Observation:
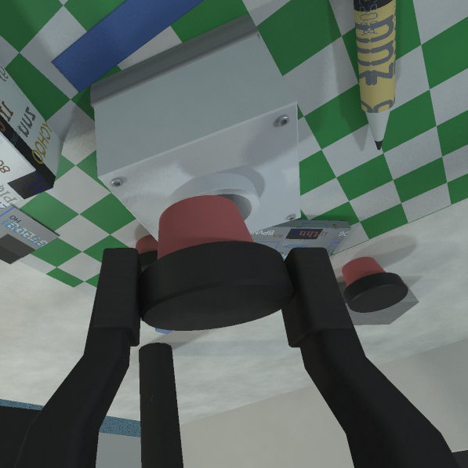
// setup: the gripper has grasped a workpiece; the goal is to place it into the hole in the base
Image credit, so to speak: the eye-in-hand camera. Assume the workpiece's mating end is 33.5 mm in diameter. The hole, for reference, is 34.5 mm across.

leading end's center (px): (198, 218)
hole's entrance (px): (214, 216)
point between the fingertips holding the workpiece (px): (210, 263)
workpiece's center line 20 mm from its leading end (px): (208, 270)
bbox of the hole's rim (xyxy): [176, 193, 252, 236]
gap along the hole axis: 13.4 mm
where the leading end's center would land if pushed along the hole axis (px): (190, 189)
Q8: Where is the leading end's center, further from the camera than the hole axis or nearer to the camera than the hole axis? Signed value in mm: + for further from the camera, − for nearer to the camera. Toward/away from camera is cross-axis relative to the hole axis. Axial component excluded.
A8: -25.5
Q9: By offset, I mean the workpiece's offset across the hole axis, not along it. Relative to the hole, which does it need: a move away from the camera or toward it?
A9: away
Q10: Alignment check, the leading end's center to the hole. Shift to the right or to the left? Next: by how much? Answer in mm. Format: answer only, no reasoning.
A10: 6.2 mm right
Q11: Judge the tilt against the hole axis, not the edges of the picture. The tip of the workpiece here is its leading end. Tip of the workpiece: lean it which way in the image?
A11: Left
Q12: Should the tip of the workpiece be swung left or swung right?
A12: It should be swung left.
